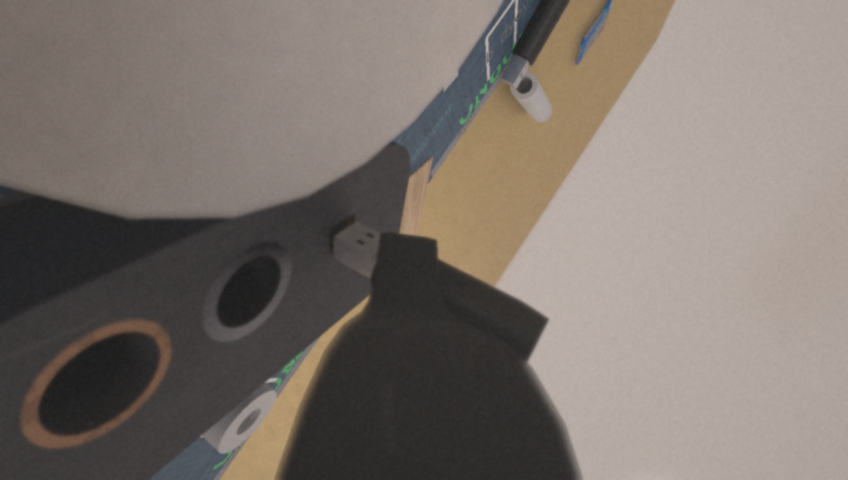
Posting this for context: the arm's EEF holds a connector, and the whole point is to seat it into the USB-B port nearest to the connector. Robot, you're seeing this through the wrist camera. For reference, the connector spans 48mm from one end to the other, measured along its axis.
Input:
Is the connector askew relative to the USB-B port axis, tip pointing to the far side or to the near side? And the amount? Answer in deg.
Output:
1.3° to the near side

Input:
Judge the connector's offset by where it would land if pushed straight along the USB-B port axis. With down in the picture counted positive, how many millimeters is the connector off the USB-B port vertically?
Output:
1.1 mm

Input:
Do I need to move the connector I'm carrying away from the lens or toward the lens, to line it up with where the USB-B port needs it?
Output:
I need to move it toward the lens.

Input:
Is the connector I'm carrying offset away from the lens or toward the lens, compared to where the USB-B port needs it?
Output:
It's offset away from the lens.
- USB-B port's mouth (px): (342, 234)
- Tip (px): (343, 241)
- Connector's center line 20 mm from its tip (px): (417, 280)
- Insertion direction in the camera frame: [-0.84, -0.42, 0.34]
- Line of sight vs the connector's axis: 62.7°
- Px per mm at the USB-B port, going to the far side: 2.2

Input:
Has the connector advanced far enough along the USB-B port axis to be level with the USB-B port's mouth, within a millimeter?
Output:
Yes
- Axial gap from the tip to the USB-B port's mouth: 0.5 mm
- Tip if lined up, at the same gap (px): (343, 235)
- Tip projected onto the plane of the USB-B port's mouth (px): (342, 240)
